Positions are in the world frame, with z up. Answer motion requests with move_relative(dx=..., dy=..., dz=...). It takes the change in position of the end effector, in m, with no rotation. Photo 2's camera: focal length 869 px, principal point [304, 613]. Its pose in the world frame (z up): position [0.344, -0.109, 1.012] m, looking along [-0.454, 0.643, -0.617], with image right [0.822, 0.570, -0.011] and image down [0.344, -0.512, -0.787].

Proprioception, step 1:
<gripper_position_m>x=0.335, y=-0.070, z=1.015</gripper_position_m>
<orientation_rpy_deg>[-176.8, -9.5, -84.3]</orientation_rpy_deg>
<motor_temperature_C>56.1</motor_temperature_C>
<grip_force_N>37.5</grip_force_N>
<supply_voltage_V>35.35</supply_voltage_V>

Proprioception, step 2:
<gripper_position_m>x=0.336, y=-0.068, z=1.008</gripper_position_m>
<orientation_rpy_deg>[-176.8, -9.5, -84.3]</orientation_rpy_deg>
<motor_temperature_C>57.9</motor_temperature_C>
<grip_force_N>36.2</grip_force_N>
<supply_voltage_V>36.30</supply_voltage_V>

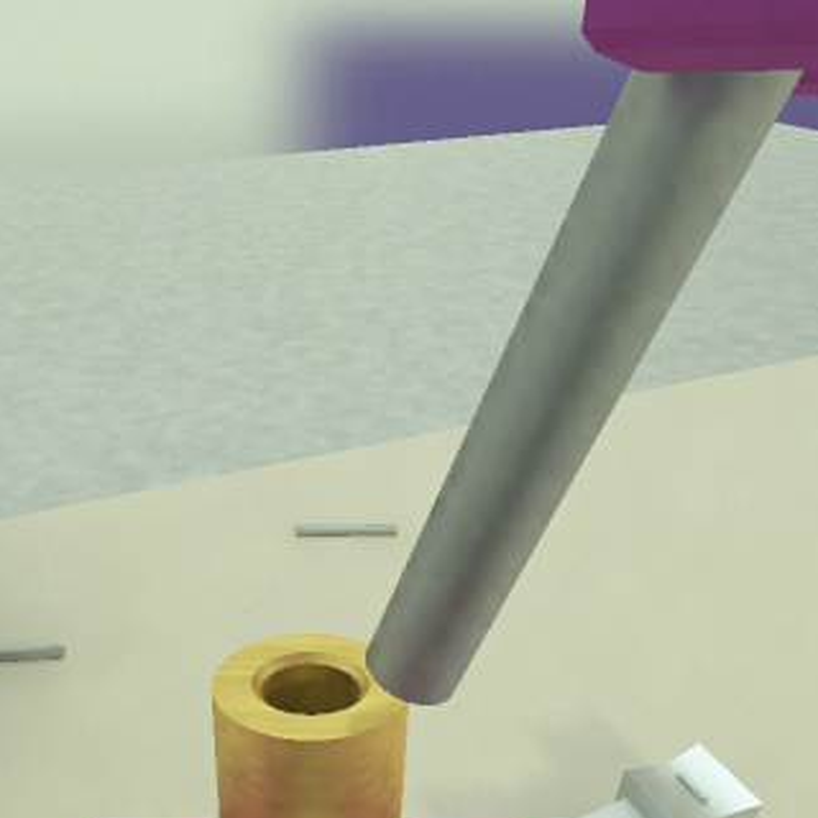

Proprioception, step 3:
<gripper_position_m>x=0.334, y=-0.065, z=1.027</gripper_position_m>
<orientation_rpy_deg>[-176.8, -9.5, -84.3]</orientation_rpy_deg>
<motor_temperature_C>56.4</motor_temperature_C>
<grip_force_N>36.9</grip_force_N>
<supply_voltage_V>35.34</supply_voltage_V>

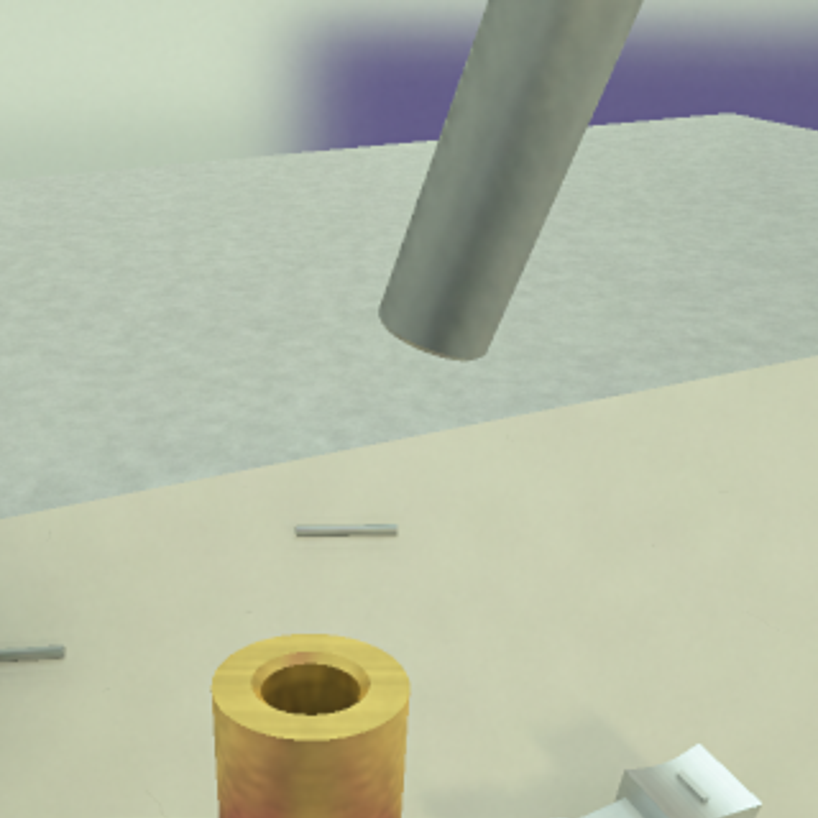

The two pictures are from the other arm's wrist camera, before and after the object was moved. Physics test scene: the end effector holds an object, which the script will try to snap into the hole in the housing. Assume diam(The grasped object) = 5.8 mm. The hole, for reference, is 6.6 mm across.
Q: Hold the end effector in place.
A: move_relative(dx=0.000, dy=0.000, dz=0.000)
